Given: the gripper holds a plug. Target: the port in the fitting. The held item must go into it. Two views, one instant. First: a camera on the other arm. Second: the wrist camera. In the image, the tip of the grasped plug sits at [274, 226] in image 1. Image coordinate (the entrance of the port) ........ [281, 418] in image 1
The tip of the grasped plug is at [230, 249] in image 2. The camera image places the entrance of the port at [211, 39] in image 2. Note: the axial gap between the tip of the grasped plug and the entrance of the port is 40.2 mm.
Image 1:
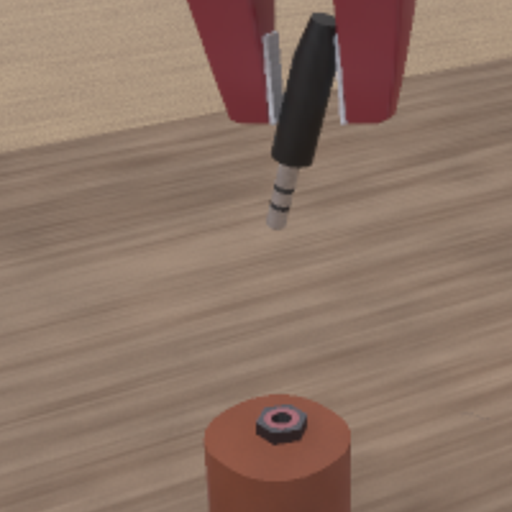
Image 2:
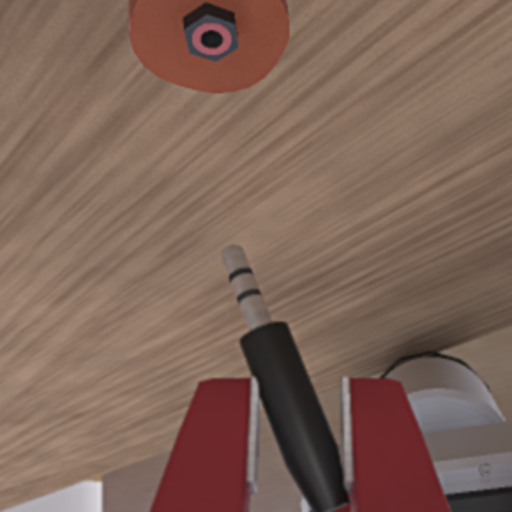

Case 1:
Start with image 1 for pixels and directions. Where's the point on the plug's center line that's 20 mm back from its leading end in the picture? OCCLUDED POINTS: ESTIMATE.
[299, 125]
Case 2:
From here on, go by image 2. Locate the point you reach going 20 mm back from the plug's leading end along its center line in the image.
[279, 373]
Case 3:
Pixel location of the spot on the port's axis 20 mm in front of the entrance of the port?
[220, 136]
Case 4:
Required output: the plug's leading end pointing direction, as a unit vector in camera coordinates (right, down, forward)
[-0.36, -0.88, 0.32]
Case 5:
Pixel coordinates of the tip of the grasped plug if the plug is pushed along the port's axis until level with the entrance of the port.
[211, 39]
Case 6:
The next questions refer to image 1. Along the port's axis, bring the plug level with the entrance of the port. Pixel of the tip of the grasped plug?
[281, 418]
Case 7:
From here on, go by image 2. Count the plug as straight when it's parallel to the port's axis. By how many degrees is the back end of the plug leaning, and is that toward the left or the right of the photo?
15°, toward the right.
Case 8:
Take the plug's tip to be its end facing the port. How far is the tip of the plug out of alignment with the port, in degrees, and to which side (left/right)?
15 degrees, left
